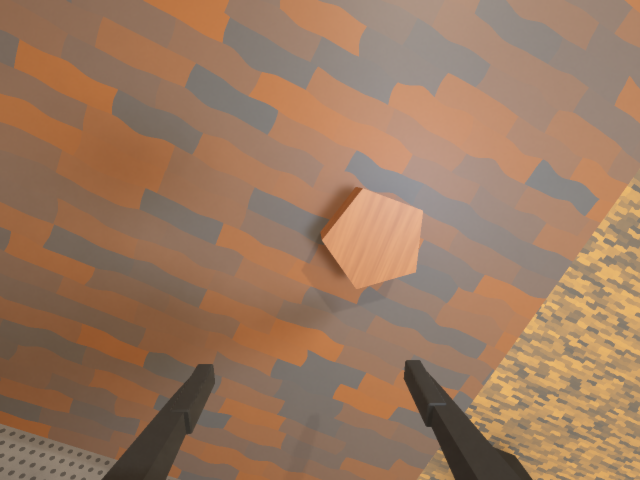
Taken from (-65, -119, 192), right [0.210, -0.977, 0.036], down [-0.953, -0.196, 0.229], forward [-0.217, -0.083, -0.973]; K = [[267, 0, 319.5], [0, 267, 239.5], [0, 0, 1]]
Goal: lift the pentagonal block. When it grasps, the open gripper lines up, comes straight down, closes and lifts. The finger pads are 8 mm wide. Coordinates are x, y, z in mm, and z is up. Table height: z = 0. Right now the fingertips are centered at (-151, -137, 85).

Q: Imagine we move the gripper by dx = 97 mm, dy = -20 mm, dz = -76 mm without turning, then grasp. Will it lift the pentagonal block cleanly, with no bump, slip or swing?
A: No.
